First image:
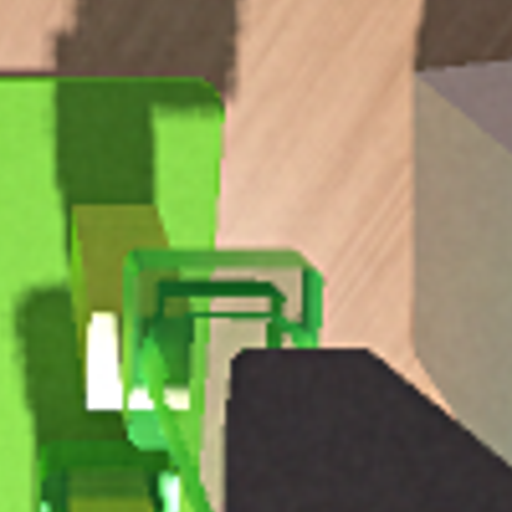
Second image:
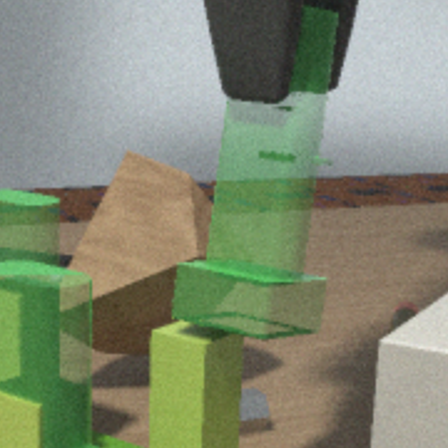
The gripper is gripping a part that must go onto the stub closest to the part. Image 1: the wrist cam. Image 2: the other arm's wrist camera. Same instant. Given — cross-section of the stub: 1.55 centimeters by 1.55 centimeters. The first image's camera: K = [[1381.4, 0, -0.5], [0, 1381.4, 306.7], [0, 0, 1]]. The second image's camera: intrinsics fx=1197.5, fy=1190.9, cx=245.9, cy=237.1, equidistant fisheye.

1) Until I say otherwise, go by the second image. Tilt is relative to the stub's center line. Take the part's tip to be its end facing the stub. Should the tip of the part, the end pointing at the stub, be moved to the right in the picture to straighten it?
Yes
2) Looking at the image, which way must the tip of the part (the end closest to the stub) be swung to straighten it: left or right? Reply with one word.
right
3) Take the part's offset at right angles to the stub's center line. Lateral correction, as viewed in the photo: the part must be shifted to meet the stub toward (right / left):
Left
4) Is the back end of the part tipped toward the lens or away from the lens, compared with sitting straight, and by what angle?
Away from the lens, 7°
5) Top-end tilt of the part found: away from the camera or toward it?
The top end is tilted 7° away from the camera.
